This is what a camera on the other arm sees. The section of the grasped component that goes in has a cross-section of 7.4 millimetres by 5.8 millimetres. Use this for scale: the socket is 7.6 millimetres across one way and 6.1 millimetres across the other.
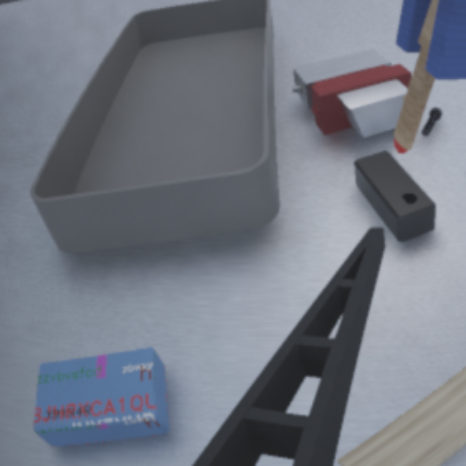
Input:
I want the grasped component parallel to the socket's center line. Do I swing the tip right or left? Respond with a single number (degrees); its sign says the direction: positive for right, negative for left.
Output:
+16
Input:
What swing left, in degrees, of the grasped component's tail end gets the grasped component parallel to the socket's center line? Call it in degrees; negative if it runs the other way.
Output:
+16
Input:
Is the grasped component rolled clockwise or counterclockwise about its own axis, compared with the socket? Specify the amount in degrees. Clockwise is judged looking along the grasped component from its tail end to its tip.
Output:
Hard to tell from this view: probably between 22° clockwise and 14° counterclockwise. I'd look again from closer, or from another side.
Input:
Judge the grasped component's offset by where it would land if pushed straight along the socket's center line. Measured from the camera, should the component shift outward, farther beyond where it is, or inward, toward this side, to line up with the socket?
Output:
Outward
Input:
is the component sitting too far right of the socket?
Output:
no
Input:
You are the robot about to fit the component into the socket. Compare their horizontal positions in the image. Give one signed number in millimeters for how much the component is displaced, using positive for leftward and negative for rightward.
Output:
+3.4 mm
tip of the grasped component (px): (399, 150)
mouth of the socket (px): (408, 198)
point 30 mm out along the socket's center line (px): (407, 142)
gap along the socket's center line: 27.6 mm
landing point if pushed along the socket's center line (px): (401, 201)
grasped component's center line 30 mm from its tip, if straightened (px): (398, 84)
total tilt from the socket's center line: 16°
